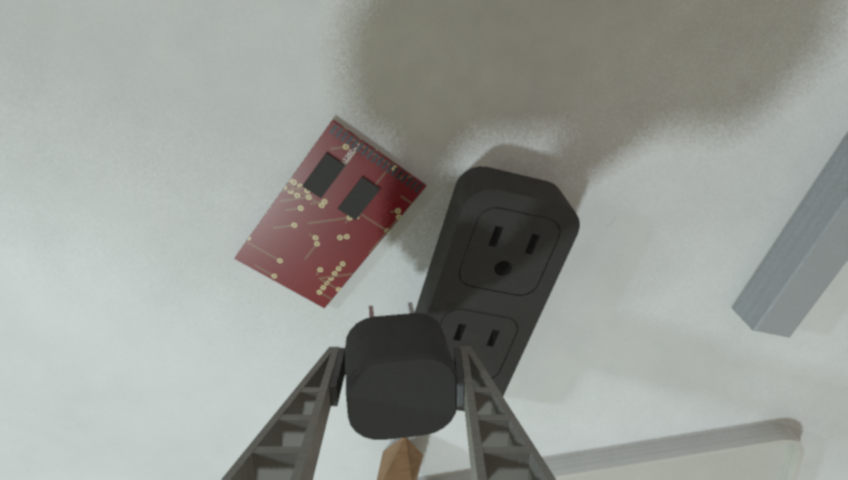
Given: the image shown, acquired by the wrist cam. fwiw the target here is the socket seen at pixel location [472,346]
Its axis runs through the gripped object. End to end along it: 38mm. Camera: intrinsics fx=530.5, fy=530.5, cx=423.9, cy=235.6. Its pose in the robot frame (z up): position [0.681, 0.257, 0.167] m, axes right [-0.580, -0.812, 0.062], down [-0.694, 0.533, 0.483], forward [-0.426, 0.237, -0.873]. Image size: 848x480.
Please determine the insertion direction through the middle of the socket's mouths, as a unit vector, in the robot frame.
[0.00, 0.00, -1.00]
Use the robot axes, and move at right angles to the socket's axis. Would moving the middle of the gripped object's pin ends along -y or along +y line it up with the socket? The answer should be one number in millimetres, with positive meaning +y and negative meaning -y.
-13.3
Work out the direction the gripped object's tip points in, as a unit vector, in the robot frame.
[-0.06, 0.14, -0.99]
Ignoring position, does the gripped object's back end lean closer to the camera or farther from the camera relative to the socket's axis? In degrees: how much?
6.8 degrees closer
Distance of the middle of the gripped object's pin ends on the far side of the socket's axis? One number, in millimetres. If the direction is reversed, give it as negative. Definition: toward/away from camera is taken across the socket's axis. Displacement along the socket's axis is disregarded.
-20.3
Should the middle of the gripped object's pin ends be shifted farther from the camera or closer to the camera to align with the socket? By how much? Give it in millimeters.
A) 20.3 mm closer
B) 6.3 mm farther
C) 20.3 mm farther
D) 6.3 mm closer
C
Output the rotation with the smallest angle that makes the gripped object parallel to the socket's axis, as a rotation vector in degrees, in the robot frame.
[-8, -3, 0]
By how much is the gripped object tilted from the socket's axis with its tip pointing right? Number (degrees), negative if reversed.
-5.2
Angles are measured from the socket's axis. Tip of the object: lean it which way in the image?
Right
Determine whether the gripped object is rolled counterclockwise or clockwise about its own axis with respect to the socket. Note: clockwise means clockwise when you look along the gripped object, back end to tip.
Counterclockwise
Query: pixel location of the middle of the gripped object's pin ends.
[391, 325]
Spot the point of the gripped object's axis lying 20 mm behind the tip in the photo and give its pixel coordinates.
[396, 360]
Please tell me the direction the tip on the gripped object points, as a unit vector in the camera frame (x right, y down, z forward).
[-0.14, -0.37, 0.92]
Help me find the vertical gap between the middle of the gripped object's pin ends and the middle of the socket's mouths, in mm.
8.2
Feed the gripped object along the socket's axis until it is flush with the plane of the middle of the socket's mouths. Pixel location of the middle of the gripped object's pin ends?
[391, 310]
